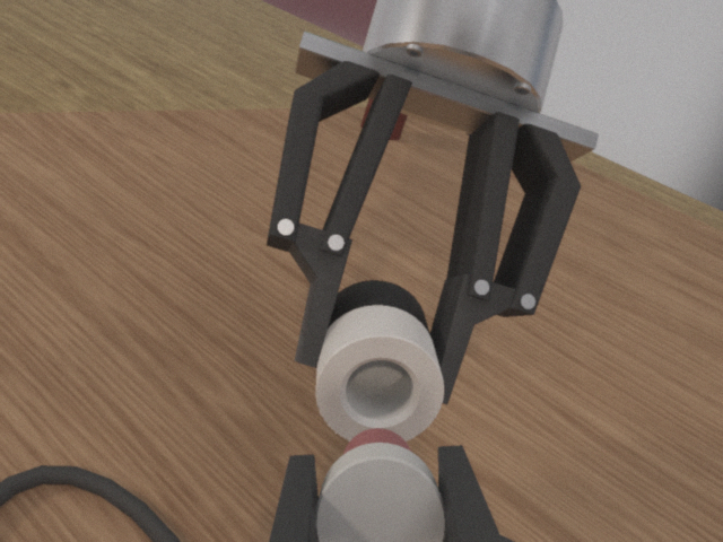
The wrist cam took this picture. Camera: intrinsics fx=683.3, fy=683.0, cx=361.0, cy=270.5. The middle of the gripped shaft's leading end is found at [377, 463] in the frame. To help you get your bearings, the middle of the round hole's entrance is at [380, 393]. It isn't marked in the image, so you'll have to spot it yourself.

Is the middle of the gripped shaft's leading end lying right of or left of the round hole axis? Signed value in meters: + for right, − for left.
-0.002

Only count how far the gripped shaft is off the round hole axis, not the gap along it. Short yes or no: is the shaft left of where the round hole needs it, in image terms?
Yes

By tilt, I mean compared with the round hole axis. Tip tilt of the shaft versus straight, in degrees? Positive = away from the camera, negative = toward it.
+23°

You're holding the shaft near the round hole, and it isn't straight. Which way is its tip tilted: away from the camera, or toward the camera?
away

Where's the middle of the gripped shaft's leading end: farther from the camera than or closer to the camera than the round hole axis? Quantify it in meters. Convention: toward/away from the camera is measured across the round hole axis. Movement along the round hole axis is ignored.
0.010 m farther

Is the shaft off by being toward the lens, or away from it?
Away from the lens, 10 mm.

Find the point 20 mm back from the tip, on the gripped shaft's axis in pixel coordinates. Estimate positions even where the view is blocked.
[378, 483]

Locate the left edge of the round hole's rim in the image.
[345, 396]

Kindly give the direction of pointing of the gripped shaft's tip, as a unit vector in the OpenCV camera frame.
[0.01, 0.05, 1.00]

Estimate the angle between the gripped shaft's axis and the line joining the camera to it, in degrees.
13

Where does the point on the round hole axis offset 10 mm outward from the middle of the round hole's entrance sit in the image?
[382, 413]

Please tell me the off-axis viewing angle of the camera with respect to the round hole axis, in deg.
31

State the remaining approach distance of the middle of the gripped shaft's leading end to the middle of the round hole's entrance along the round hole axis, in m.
0.018 m

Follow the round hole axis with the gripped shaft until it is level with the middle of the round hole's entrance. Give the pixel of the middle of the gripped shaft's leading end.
[374, 424]

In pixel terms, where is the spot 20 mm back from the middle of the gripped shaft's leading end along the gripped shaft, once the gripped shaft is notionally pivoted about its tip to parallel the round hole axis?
[382, 516]
